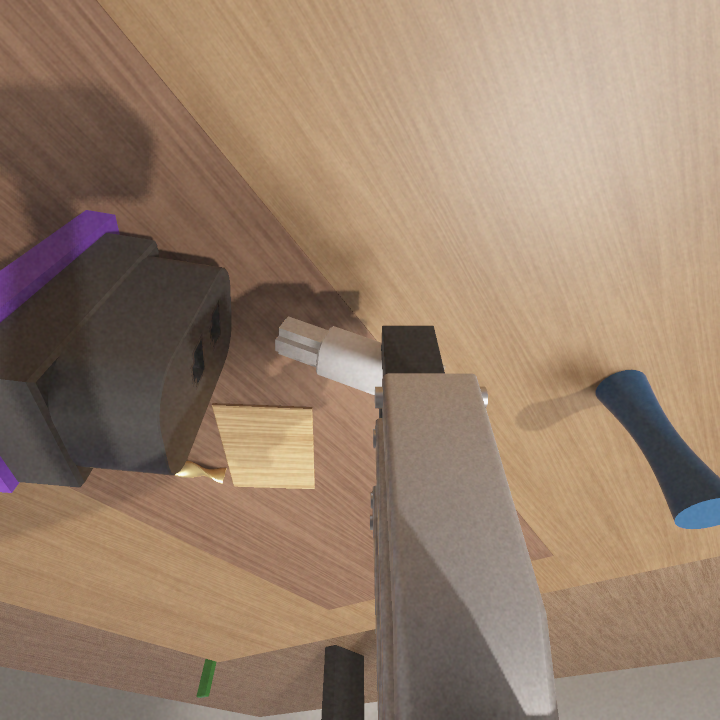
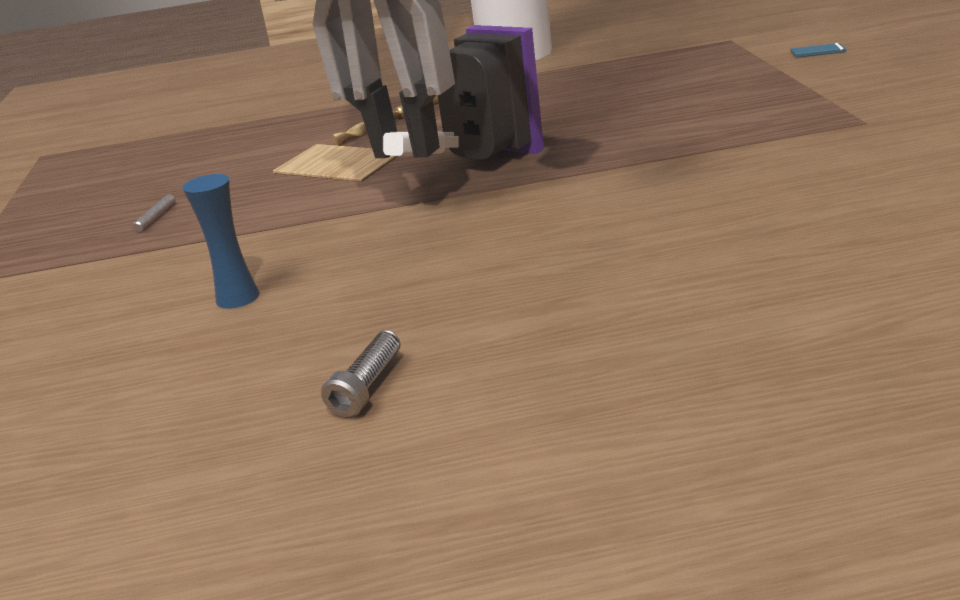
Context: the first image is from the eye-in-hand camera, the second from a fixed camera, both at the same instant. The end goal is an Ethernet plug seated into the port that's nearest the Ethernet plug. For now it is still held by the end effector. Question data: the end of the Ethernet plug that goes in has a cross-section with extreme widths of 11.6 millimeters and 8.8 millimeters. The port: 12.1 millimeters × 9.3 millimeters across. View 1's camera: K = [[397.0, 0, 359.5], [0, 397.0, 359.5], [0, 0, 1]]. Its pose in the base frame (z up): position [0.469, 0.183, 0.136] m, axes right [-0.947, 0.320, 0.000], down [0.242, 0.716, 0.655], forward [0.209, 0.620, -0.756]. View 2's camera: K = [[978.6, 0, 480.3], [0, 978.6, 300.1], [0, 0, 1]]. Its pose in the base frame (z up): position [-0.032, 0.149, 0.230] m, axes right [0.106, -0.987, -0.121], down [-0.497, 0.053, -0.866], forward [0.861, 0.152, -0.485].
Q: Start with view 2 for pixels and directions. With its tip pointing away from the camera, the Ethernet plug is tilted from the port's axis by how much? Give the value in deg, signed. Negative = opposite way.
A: 10

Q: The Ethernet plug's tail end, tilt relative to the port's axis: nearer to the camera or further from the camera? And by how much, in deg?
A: nearer, 10°

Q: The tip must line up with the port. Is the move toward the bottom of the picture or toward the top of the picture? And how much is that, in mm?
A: down, 0.2 mm

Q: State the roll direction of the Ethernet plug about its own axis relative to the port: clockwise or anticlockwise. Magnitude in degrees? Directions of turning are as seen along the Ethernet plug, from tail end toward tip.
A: anticlockwise, 4°

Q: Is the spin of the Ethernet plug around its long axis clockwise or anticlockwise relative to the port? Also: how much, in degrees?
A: anticlockwise, 4°

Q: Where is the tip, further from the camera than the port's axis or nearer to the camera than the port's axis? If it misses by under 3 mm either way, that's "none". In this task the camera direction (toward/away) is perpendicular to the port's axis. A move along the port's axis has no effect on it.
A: none
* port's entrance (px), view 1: (216, 325)
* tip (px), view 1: (282, 335)
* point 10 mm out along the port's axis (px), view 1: (247, 329)
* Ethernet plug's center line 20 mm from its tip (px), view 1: (338, 354)
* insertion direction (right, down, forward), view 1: [-0.98, -0.13, -0.12]
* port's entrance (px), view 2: (471, 129)
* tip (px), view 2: (450, 141)
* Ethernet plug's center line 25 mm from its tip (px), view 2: (425, 142)
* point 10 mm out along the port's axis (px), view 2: (462, 134)
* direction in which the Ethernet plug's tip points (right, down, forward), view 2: [0.58, -0.16, 0.80]
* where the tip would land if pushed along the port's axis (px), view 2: (471, 128)
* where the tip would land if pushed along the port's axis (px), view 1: (215, 325)
